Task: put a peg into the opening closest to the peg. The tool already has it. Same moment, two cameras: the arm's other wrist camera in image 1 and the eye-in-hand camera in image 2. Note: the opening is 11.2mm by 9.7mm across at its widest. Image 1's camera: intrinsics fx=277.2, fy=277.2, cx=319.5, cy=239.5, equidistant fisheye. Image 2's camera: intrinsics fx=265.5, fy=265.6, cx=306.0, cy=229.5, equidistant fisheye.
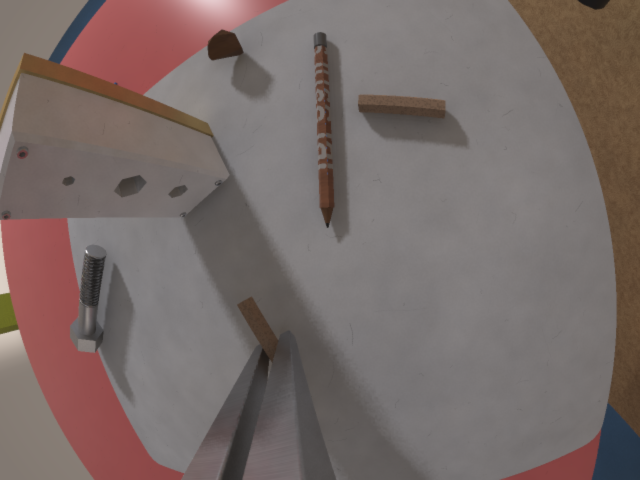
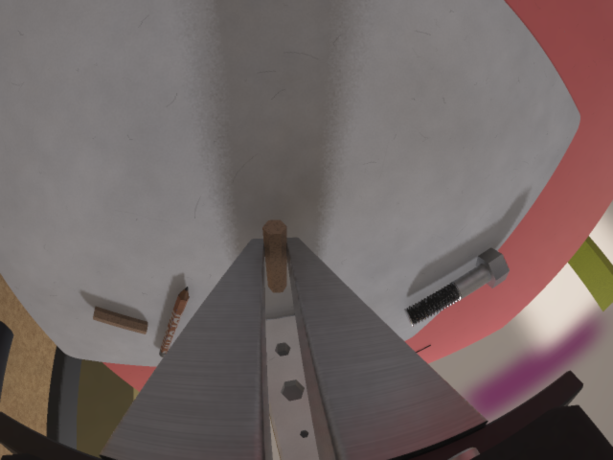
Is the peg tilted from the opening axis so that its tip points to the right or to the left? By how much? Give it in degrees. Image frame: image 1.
left, 1 degree

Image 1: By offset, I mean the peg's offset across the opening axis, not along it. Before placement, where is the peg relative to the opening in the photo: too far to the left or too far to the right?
It's too far to the right.

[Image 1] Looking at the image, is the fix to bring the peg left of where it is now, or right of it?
The fix is to bring it left.

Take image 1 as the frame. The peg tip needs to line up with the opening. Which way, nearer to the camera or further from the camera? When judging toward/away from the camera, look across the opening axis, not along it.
nearer

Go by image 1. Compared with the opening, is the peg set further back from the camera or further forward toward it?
Further back

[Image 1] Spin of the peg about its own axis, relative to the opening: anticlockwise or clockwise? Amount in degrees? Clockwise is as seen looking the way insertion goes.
clockwise, 7 degrees
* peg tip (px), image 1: (244, 300)
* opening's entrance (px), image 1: (178, 191)
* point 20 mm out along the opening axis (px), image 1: (192, 225)
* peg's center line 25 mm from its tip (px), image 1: (271, 345)
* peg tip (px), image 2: (277, 285)
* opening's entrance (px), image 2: (282, 349)
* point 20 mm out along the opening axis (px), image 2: (282, 337)
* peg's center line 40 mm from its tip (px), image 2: (274, 226)
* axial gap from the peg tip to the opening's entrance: 62.6 mm
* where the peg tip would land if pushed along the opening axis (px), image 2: (279, 336)
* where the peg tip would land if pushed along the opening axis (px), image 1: (191, 192)

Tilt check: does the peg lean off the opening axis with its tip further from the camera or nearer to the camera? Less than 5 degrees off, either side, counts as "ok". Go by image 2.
ok

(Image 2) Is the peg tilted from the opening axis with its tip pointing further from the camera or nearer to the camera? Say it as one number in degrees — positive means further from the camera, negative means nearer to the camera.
0

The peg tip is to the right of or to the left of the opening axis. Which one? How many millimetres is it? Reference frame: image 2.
left, 1.7 mm

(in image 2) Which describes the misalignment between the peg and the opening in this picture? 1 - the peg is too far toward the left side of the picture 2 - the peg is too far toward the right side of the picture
1
